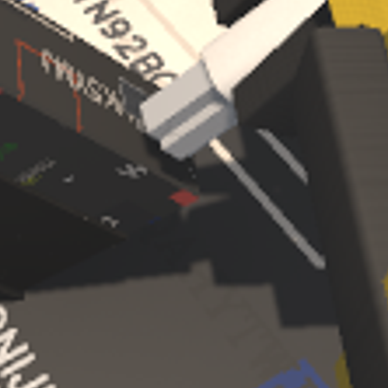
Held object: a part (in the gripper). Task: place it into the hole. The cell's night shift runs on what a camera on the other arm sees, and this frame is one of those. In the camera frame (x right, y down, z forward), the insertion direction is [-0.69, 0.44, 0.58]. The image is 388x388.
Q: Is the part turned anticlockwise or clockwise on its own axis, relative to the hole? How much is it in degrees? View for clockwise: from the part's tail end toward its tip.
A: 0.0 degrees
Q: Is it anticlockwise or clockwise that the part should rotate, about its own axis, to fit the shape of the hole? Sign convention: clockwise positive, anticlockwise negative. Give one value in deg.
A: 0.0
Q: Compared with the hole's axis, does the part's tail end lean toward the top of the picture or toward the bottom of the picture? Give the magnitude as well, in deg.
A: 6.0 degrees up
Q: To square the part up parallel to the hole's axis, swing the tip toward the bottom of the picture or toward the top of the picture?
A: Up
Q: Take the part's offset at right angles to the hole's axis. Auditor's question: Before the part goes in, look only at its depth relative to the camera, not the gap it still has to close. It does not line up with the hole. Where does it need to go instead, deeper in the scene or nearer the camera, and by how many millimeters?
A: Deeper in the scene, 6.4 mm
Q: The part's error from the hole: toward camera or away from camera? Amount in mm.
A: Toward camera, 6.4 mm.
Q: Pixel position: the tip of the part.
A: [163, 131]
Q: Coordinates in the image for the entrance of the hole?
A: [144, 107]
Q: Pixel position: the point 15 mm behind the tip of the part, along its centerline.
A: [229, 84]
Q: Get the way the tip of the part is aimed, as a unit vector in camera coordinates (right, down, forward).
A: [-0.68, 0.54, 0.50]
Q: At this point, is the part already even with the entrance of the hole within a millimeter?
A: No
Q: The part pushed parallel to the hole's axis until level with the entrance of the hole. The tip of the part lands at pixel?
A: [145, 142]
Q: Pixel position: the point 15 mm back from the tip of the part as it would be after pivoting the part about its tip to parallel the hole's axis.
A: [232, 93]
